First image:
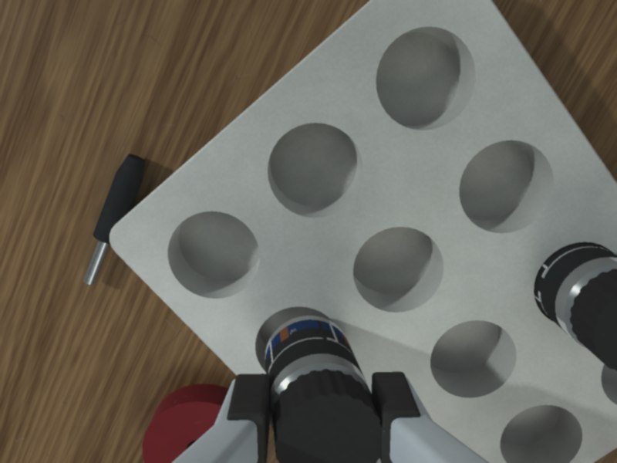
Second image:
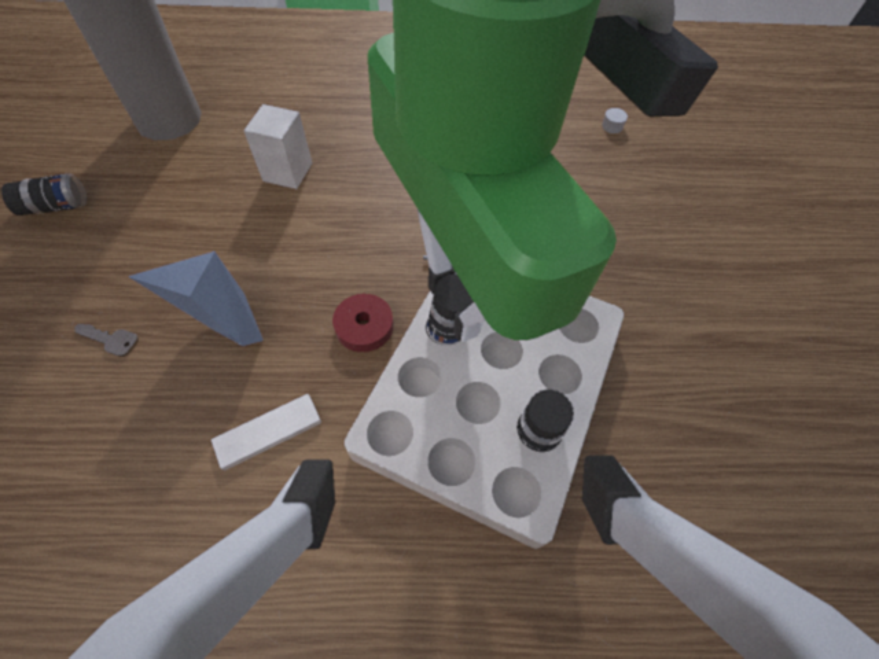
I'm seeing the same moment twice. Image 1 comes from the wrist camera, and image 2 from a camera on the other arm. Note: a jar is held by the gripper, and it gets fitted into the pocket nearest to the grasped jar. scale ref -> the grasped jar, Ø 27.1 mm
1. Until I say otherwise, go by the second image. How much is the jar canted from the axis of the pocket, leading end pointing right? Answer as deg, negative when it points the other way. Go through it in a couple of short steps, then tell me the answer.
Leading end at (446, 328)
30 mm back along its center line: (452, 307)
If it were straight, that would be at (448, 304)
The difference has a component of 4.4 px right
At about 1.61 px/mm, that's 4.4 / 1.61 = 2.7 mm
Its tail end leans asin(2.7 / 30) = 5° that way, so its leading end points left
Final answer: -5
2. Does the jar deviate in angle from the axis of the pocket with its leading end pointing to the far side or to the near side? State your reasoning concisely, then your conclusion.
If it were straight, the jar would be seen about 30° from end-on
It's seen about 27° from end-on
Its tail end leans 30 - 27 = 3° to the near side, so its leading end points to the far side
Final answer: Far side
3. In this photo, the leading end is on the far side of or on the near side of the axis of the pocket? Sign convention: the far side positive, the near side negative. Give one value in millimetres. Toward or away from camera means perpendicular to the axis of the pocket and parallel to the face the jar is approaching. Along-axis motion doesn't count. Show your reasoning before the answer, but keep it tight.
The second image: leading end at (446, 328), pocket at (446, 327)
The first image: leading end at (307, 353), pocket at (298, 347)
Let g be the gap along the axis, d the offset away from the second image's camera, and s the offset to the right in the second image
s ≈ 0.6 mm
In the second image it looks -1.1 mm out along the axis: 0.5 g + 0.87 d = -1.1
In the first image it looks 1.9 mm out along the axis: 0.47 g - 0.43 d - 0.77 s = 1.9
Solving: g = 2.5 mm, d = -2.7 mm
Final answer: -2.7
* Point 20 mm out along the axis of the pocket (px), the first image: (299, 380)
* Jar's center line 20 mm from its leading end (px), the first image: (314, 383)
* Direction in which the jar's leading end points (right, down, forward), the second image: [-0.11, 0.45, 0.89]
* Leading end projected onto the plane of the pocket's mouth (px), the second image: (446, 330)
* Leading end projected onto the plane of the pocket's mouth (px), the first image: (306, 349)
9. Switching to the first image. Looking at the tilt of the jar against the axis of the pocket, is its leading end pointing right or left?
Left
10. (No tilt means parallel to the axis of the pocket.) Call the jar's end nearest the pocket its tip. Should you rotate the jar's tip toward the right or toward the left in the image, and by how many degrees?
Toward the right, 5°
